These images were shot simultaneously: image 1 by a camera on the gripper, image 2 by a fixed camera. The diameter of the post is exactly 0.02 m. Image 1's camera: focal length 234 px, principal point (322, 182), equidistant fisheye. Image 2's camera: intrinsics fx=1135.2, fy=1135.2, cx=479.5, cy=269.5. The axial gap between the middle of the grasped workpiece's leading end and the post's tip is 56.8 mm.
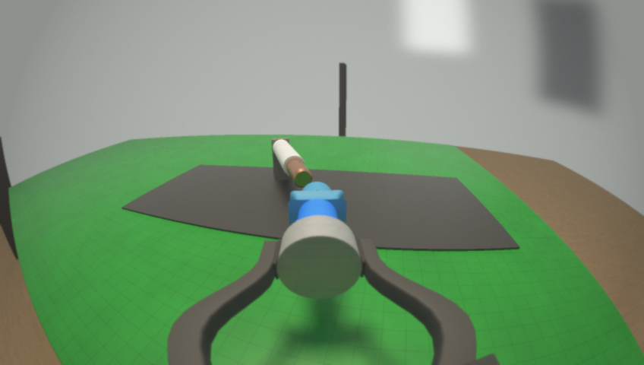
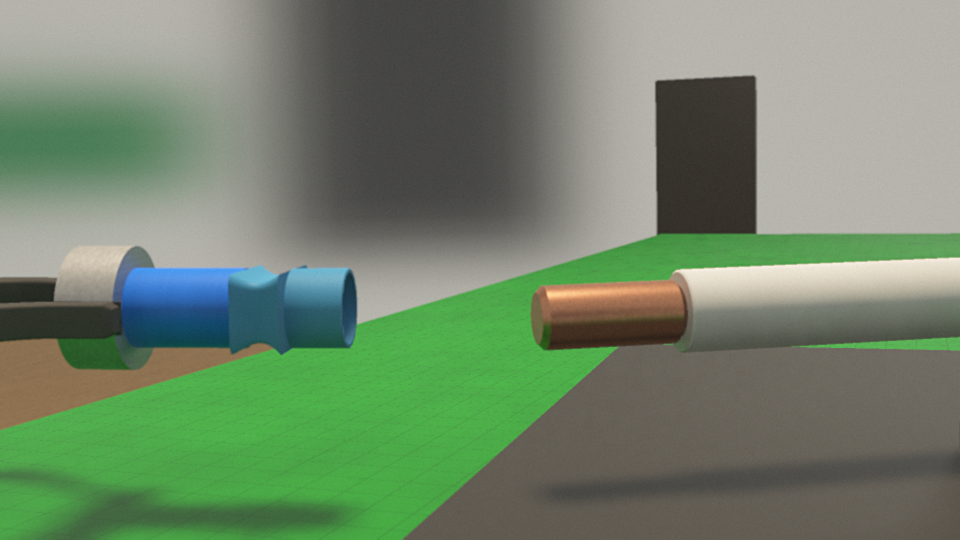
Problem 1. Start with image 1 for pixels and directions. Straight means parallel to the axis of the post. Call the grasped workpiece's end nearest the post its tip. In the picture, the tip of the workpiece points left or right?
right
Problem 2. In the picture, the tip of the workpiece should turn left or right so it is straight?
left
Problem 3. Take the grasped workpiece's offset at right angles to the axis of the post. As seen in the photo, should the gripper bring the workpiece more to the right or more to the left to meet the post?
It should bring it more to the right.
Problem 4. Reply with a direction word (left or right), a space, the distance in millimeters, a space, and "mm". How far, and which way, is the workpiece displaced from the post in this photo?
left 2.7 mm
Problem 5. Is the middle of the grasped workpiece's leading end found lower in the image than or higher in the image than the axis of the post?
Higher
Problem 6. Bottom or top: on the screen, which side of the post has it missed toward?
top
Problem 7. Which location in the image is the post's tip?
(303, 178)
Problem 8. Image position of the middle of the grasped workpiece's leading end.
(316, 196)
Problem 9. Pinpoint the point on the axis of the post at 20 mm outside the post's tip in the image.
(308, 186)
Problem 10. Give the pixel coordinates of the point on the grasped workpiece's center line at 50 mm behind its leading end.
(318, 231)
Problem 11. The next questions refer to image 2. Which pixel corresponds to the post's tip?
(536, 318)
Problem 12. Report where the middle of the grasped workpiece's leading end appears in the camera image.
(349, 308)
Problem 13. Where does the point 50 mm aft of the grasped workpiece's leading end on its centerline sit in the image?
(187, 307)
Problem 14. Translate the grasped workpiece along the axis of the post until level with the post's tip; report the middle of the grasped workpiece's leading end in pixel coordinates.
(534, 299)
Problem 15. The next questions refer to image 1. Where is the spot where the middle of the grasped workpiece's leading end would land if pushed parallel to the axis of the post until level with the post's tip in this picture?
(300, 173)
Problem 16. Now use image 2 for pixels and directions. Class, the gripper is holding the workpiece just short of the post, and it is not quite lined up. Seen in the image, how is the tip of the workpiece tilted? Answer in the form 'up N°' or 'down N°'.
down 3°
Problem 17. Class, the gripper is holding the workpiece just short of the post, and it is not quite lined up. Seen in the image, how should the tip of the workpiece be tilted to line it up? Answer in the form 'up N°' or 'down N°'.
up 3°
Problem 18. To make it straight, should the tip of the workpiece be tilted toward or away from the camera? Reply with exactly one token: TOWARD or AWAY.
AWAY
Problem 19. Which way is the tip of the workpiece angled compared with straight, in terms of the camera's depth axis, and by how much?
Toward the camera, 16°
